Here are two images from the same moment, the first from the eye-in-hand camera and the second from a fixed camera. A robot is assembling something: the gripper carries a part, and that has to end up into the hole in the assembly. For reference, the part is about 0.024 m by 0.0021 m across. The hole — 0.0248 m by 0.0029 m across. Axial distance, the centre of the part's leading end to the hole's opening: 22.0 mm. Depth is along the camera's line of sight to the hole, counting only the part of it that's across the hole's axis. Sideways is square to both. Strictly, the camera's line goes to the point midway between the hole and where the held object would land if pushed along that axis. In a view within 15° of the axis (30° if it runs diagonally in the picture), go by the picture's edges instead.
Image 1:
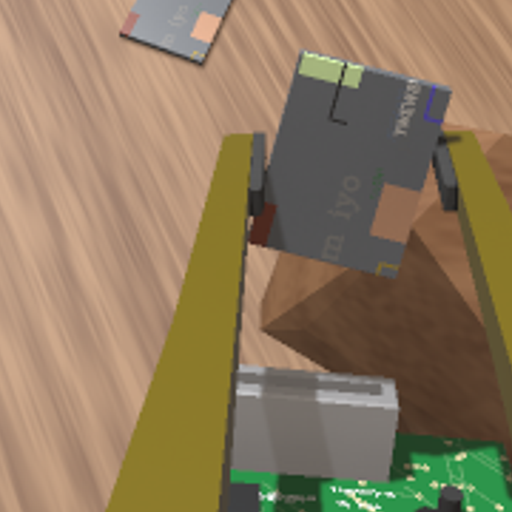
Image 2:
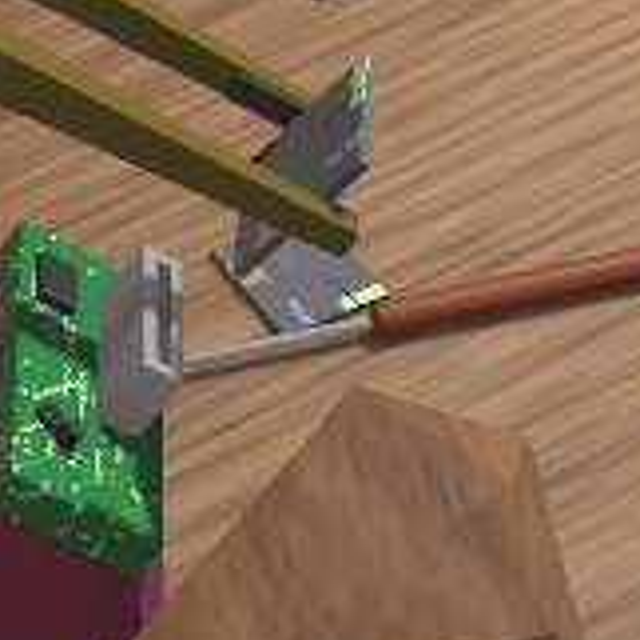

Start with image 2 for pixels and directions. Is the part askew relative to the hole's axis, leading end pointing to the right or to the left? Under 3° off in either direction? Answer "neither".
left
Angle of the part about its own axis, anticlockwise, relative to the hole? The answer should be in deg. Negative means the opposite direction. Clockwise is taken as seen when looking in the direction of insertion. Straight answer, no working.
-1
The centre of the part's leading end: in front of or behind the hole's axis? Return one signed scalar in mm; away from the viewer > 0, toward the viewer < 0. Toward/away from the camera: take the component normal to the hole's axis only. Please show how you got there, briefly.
Image 2: leading end at (242, 222), hole at (164, 311)
Image 1: leading end at (321, 258), hole at (306, 383)
Let g be the gap along the axis, d the offset away from image 2's camera, and s the offset to the right in image 2
s ≈ -0.2 mm
In image 2 it looks 18.7 mm out along the axis: 0.84 g + 0.54 d = 18.7
In image 1 it looks -0.3 mm across the axis (right is positive): -0.94 d + 0.34 s = -0.3
Solving: g = 22.1 mm, d = 0.2 mm
Answer: 0.2
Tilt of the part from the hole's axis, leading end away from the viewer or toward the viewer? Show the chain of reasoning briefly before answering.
If it were straight, the part would be seen about 60° from end-on
It's seen about 53° from end-on
Its rear end leans 60 - 53 = 7° toward the viewer, so its leading end points away from the viewer
Answer: away
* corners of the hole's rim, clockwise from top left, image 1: (229, 370), (381, 384), (383, 395), (228, 381)
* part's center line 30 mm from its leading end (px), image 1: (372, 81)
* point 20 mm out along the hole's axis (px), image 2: (235, 231)
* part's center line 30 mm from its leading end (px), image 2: (360, 117)
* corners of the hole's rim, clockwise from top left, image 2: (156, 258), (170, 265), (172, 367), (157, 359)
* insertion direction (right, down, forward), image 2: [-0.58, 0.67, 0.47]
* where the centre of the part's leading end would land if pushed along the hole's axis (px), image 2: (164, 310)
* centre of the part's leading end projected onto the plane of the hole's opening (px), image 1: (303, 383)
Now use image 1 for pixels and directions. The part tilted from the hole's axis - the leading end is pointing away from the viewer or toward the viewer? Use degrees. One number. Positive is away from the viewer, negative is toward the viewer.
-3
